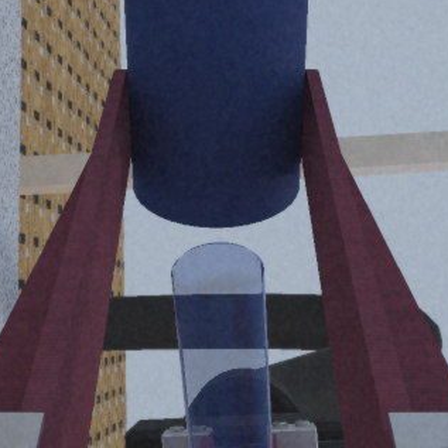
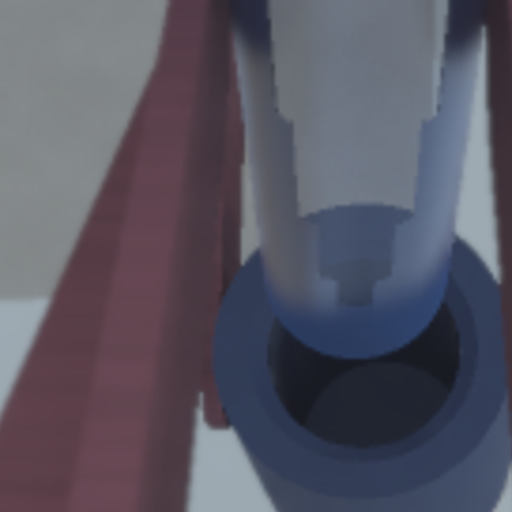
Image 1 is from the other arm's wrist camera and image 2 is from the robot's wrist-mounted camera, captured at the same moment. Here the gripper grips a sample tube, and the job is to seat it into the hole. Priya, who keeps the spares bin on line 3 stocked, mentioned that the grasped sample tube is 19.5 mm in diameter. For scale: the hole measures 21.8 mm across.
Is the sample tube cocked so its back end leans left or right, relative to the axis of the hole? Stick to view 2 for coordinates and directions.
Right
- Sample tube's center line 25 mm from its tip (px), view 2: [356, 201]
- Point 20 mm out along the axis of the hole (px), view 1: [216, 263]
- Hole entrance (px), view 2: [362, 347]

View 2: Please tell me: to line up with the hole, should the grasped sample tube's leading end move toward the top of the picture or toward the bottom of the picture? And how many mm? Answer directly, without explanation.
Down, 3.9 mm

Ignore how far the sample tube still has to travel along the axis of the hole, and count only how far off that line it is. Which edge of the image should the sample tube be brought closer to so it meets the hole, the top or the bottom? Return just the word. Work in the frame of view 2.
bottom
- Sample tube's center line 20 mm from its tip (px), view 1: [222, 341]
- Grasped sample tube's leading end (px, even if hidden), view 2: [355, 270]
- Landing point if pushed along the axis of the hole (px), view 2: [364, 313]
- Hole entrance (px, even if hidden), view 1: [216, 182]
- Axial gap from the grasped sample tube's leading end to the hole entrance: 18.0 mm
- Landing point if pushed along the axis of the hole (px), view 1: [217, 191]
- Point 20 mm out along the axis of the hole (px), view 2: [352, 301]
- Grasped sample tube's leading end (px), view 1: [217, 266]
